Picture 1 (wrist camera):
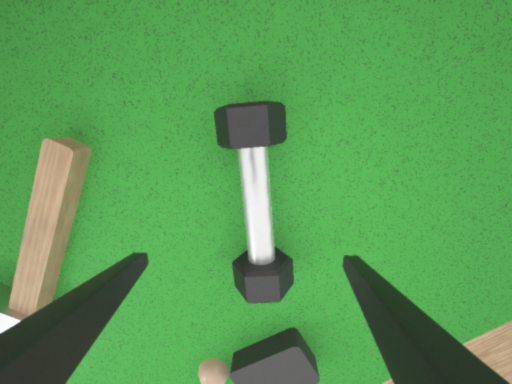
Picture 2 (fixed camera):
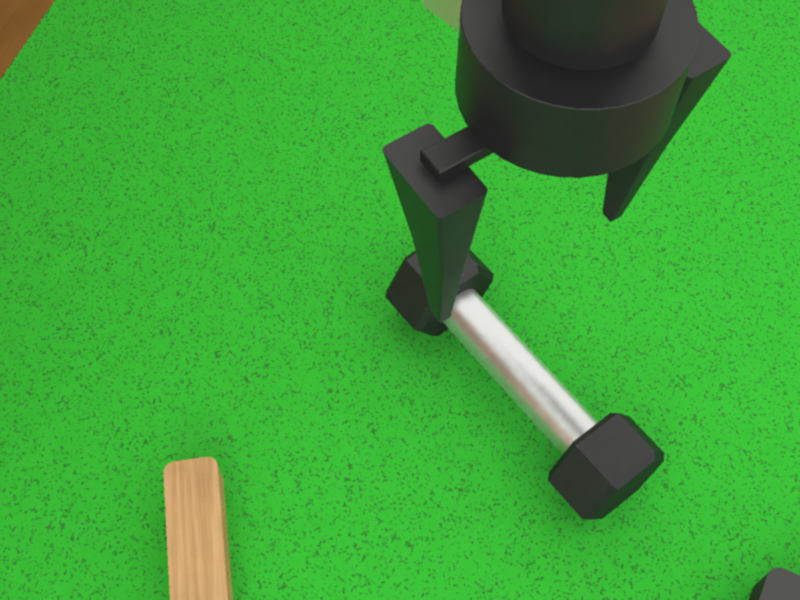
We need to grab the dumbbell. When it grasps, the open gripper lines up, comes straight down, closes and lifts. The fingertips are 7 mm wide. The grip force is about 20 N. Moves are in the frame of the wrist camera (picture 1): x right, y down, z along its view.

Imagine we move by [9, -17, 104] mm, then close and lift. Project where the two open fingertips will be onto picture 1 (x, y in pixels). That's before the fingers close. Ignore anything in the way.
[210, 206] and [311, 207]

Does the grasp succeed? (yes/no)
yes

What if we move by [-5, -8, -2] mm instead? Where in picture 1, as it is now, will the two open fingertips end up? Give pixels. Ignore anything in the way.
[134, 242] and [332, 244]

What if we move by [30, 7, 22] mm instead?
[220, 259] and [384, 262]

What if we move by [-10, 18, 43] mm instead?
[162, 268] and [302, 271]

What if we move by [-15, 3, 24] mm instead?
[140, 251] and [298, 253]
